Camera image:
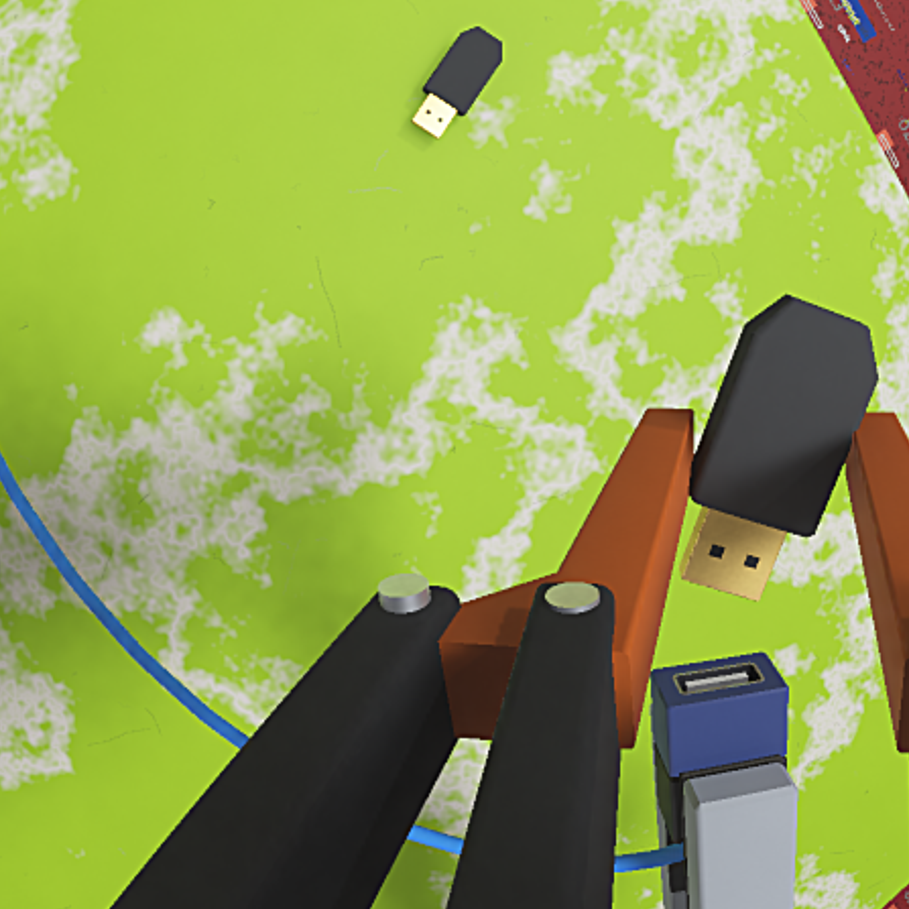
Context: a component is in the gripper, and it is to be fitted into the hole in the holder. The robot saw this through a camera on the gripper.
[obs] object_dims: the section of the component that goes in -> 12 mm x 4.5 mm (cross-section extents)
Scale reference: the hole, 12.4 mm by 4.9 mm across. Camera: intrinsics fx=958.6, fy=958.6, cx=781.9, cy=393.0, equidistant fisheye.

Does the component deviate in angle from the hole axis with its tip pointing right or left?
Left
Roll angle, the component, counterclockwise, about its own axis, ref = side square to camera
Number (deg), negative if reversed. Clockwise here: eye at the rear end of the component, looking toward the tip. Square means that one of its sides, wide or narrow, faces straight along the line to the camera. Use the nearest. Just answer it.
16
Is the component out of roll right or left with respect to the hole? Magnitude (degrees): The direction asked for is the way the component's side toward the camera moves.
Left, 10°
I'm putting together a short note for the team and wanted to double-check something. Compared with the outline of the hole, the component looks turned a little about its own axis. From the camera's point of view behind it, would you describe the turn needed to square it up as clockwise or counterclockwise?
Counterclockwise
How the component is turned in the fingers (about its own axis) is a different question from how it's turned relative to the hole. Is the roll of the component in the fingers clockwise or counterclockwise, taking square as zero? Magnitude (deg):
Counterclockwise, 11°
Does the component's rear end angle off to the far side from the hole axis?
Yes
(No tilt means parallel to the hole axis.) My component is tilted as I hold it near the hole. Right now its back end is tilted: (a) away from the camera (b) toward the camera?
a
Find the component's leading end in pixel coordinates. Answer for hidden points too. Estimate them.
[718, 585]
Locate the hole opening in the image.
[718, 678]
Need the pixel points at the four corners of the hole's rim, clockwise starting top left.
[674, 676], [752, 663], [762, 680], [682, 693]
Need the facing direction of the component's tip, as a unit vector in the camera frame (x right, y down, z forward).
[-0.36, 0.92, 0.15]
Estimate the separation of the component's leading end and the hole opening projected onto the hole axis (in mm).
16.1 mm
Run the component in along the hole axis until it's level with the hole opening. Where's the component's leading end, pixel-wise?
[719, 678]
